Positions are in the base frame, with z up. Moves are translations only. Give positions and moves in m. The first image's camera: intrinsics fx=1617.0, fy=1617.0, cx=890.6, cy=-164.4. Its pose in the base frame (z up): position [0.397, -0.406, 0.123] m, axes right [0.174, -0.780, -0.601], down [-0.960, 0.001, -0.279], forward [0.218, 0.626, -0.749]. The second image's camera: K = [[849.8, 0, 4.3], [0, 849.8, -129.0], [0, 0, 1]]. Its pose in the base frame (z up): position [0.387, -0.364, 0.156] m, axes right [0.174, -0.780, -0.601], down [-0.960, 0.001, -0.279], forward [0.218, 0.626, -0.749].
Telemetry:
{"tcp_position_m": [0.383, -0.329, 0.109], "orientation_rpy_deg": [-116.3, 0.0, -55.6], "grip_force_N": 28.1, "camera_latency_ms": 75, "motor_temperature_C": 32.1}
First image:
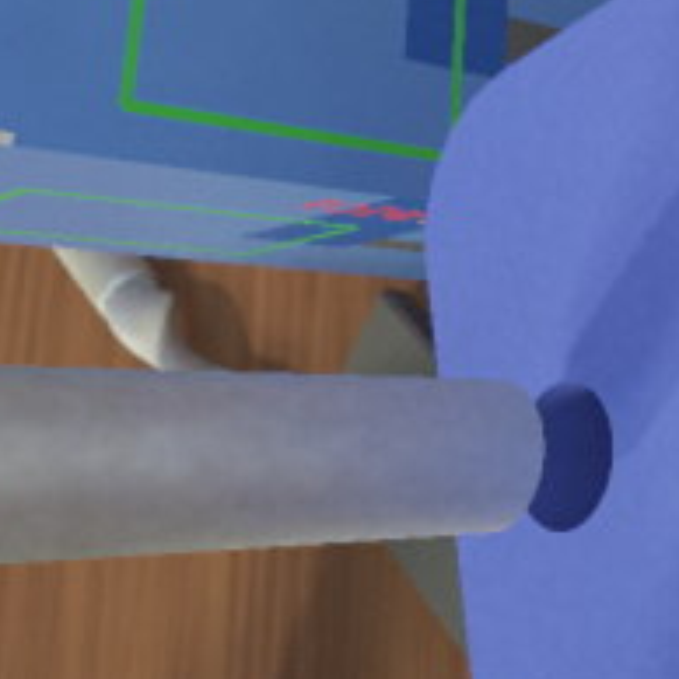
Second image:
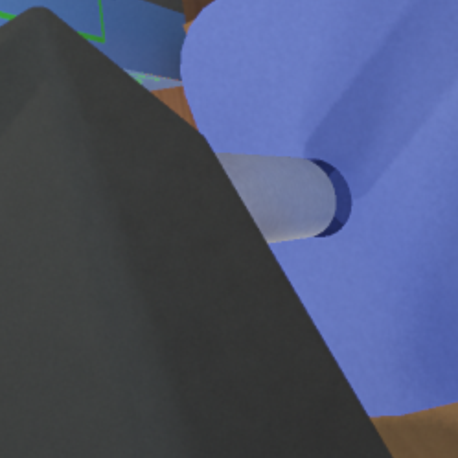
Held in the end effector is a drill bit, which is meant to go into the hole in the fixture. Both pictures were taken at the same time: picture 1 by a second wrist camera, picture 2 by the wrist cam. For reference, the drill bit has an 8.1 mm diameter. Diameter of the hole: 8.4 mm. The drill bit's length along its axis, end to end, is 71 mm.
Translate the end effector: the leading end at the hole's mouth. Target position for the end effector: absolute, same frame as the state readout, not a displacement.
[0.383, -0.329, 0.105]

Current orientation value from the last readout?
[-116.3, 0.0, -55.6]

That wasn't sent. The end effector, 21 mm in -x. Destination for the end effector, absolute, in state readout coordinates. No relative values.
[0.362, -0.329, 0.109]
